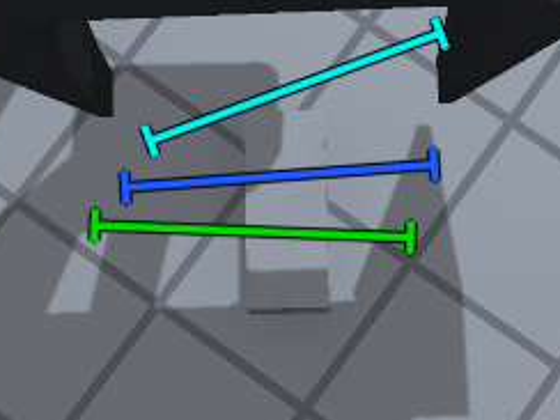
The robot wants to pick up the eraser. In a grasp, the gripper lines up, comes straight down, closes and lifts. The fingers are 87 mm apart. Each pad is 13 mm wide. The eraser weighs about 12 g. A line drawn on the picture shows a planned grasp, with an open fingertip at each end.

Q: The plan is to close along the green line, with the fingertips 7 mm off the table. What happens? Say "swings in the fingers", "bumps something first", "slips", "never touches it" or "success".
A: success
